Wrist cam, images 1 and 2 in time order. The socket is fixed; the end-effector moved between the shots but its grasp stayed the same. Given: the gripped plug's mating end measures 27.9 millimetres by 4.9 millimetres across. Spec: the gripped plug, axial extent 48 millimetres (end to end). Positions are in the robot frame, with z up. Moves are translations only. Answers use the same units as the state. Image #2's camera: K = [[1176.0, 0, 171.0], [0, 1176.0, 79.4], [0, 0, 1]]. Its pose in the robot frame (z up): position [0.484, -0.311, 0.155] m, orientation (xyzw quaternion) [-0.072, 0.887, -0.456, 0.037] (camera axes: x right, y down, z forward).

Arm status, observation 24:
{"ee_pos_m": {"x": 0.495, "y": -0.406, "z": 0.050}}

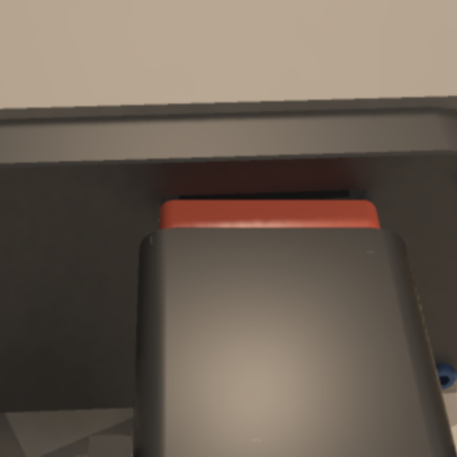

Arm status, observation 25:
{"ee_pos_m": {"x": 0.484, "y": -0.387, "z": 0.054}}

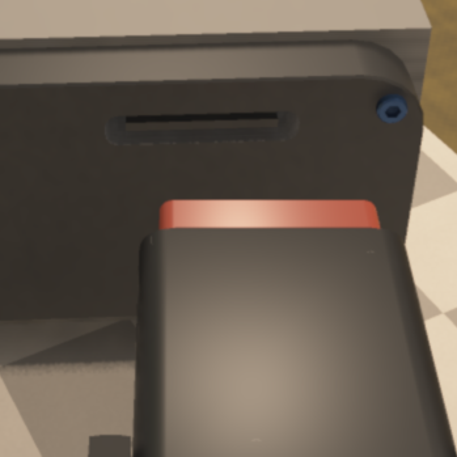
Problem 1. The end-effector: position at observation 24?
{"x": 0.495, "y": -0.406, "z": 0.050}
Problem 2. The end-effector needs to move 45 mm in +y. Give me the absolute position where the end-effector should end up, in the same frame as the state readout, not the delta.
{"x": 0.484, "y": -0.342, "z": 0.054}
